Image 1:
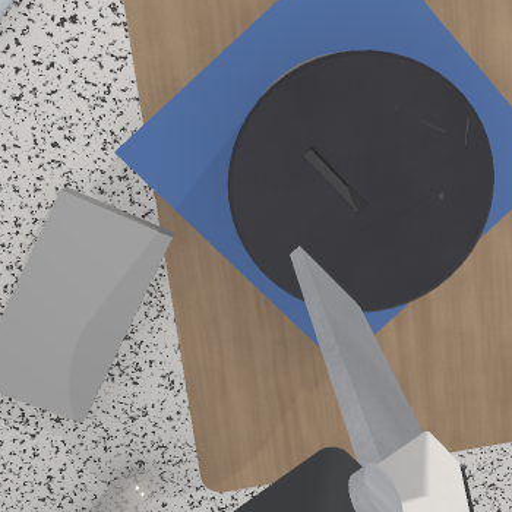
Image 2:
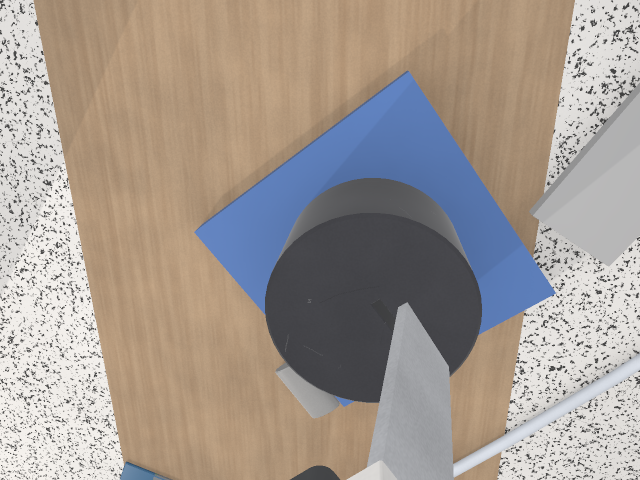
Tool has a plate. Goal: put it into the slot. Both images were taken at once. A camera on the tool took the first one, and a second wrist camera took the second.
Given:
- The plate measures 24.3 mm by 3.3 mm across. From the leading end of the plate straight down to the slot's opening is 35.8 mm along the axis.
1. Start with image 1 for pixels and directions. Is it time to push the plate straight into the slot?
Not yet. Swing the plate's back end 7° left and 5° up in the image, pivoting on its tip. Twist it 2° counterclockwise, as seen from its back end. Move the plate 5.4 mm right and 18.6 mm up in the image. Then guide it straight in.
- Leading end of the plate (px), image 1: (325, 280)
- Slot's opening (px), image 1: (335, 180)
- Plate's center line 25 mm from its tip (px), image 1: (347, 332)
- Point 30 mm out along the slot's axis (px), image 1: (344, 203)
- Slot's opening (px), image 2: (394, 325)
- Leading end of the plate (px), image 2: (423, 336)
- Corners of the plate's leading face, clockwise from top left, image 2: (398, 306), (407, 302), (449, 366), (439, 370)
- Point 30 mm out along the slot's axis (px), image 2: (397, 372)
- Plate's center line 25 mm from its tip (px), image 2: (421, 379)
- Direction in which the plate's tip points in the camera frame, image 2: [0.22, -0.25, 0.94]
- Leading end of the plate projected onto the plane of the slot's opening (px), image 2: (415, 284)
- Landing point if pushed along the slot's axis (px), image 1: (318, 238)
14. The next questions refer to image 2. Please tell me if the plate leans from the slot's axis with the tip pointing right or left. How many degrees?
6° right
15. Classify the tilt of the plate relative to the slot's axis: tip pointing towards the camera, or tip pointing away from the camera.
Away
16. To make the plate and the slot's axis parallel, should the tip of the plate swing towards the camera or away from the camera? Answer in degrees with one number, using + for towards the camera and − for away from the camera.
7
